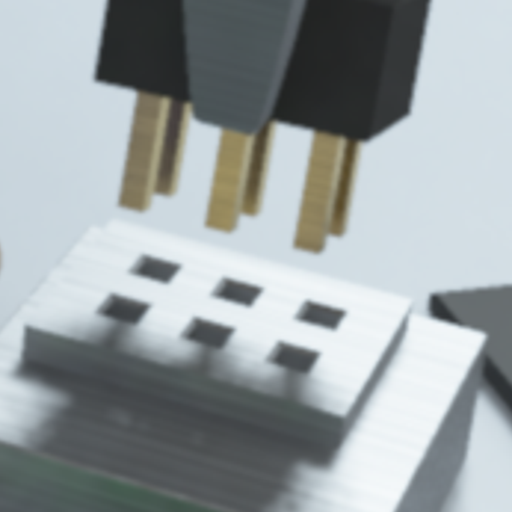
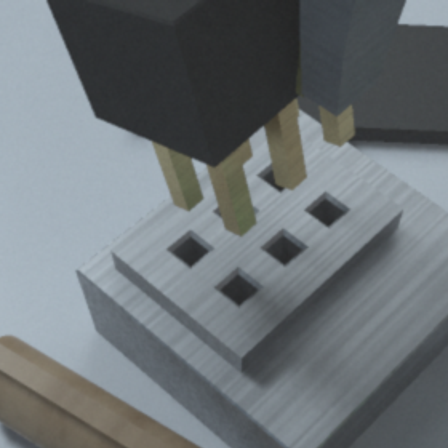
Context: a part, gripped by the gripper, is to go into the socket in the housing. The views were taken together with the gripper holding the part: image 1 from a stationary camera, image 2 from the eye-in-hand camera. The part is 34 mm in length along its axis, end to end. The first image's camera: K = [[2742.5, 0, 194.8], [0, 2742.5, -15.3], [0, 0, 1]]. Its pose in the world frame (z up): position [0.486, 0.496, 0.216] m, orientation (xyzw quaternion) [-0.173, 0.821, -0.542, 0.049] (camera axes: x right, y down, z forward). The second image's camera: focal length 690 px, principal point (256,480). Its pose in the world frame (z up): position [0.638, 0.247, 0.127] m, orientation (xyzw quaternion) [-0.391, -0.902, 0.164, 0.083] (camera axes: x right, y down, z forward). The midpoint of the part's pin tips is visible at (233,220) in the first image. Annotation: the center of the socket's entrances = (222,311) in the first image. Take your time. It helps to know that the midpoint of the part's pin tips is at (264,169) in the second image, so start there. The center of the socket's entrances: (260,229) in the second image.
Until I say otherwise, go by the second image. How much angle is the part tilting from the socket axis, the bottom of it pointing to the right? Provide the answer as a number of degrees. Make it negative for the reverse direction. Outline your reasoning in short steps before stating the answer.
Bottom at (264,169)
20 mm back along its center line: (236,43)
If it were straight, that would be at (269,55)
The difference has a component of 33.0 px to the left
At about 7.24 px/mm, that's 33.0 / 7.24 = 4.6 mm
Its top leans asin(4.6 / 20) = 13° that way, so its bottom points to the right
=> 13
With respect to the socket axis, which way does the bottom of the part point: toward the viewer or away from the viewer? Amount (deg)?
Toward, 9°
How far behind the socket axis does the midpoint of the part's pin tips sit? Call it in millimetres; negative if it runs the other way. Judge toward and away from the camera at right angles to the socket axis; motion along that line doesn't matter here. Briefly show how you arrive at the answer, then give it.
The second image: bottom at (264,169), socket at (260,229)
The first image: bottom at (233,220), socket at (222,311)
Let g be the gap along the axis, d the offset away from the second image's camera, and s the offset to the right in the second image
s ≈ 0.3 mm
In the second image it looks 9.2 mm out along the axis: 0.66 g + 0.75 d = 9.2
In the first image it looks -0.2 mm across the axis (right is positive): 0.9 d + 0.43 s = -0.2
Solving: g = 14.4 mm, d = -0.4 mm
=> -0.4
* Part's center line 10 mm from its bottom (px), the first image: (246,147)
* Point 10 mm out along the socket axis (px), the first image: (231,247)
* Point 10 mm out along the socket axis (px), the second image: (261,188)
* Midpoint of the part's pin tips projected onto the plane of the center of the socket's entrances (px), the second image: (261,230)
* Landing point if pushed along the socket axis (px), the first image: (220,313)
